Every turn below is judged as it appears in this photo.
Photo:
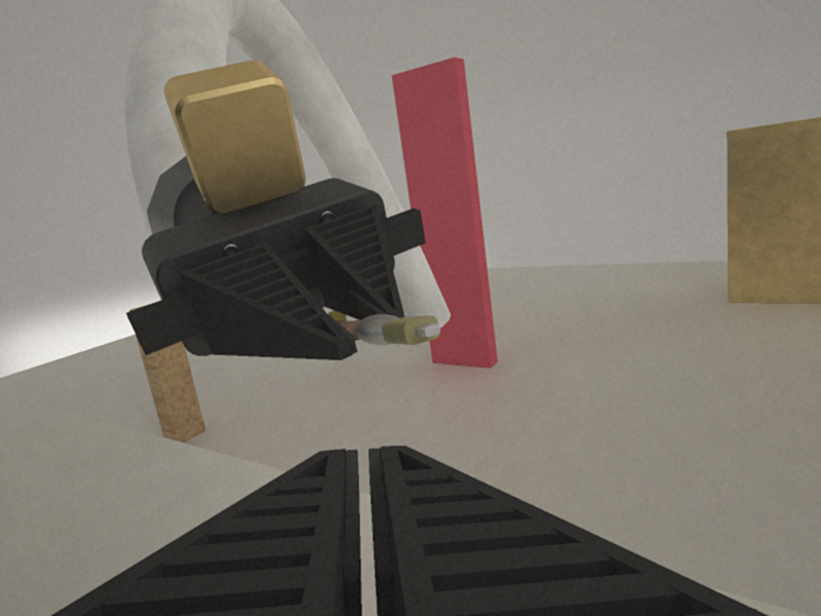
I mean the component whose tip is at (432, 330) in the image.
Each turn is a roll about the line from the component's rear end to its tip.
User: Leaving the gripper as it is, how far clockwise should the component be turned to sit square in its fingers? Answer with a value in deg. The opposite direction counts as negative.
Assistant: -8.8
